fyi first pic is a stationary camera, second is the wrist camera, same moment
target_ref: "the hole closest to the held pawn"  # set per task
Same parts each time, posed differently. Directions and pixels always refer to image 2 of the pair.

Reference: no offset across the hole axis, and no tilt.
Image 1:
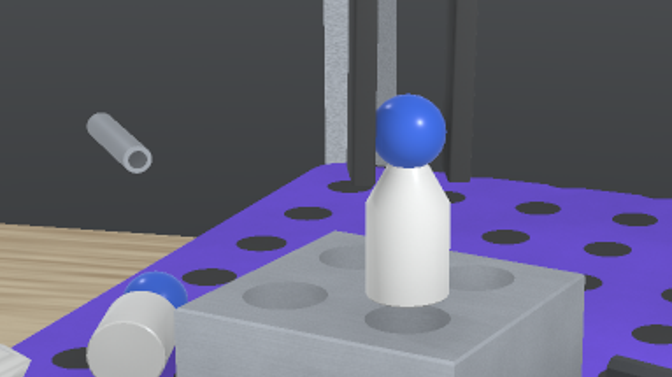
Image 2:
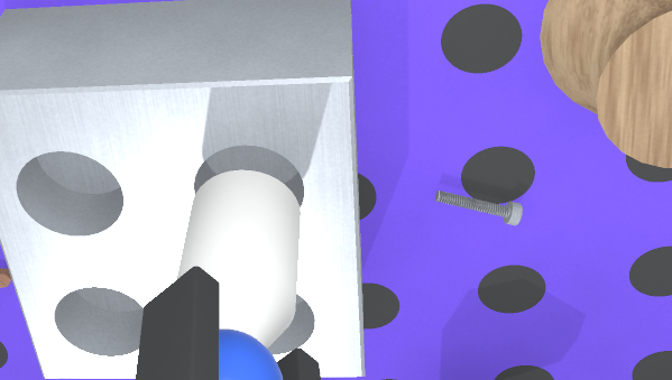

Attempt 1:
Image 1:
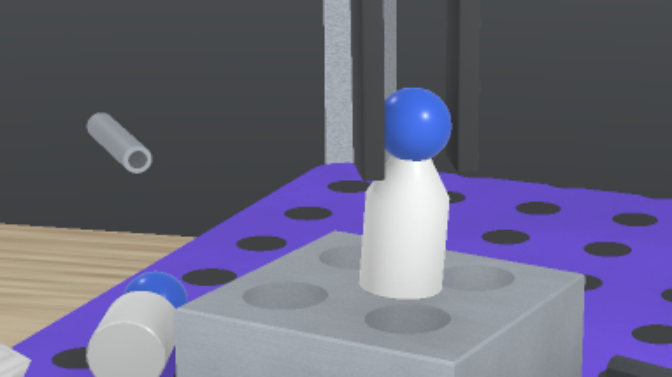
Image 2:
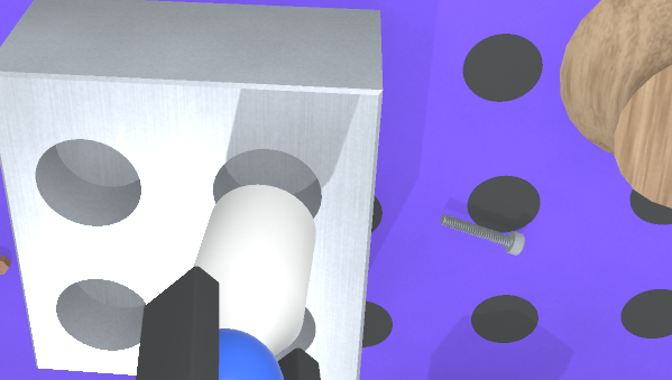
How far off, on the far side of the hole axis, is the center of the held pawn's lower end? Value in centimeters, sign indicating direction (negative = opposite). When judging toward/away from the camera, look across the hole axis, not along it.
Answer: +0.23
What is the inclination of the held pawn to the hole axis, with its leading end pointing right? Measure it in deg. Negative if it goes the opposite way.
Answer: +3
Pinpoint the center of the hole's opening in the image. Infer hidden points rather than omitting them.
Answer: (267,194)
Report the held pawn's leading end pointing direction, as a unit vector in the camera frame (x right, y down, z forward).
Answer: [0.14, -0.47, 0.87]
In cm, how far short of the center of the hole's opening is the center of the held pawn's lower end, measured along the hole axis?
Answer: 0.85 cm

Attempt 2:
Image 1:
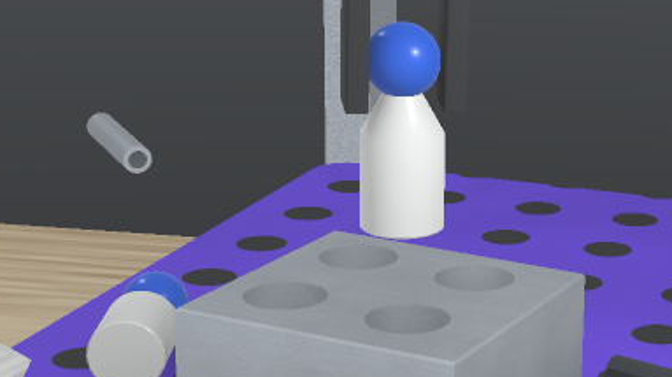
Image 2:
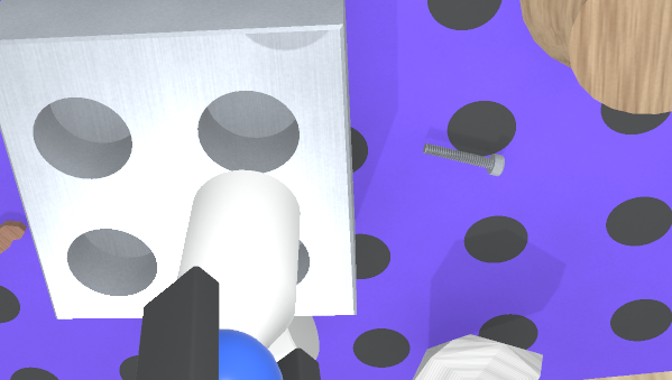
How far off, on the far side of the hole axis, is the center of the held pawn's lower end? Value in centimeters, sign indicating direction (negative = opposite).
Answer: +0.05
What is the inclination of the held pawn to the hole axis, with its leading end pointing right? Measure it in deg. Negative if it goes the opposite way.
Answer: 0
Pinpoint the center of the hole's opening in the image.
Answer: (248,133)
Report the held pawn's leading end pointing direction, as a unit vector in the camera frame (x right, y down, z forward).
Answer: [0.07, -0.55, 0.83]
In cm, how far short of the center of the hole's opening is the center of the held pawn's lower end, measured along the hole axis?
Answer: 2.60 cm
